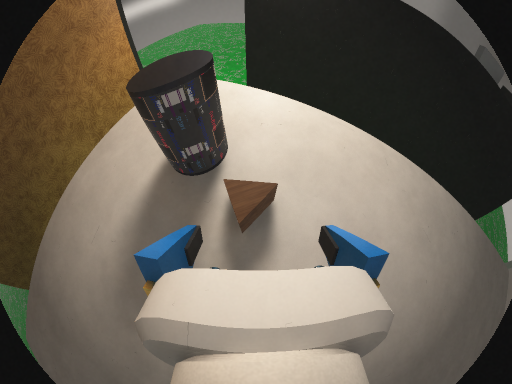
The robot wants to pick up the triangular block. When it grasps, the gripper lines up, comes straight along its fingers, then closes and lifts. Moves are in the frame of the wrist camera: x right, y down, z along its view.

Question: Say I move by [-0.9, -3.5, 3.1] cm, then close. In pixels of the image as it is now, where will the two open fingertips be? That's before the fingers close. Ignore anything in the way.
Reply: [202, 183] and [297, 184]

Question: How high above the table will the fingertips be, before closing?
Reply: 3.1 cm

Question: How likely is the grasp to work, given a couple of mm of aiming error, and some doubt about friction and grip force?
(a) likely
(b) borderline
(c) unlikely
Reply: a
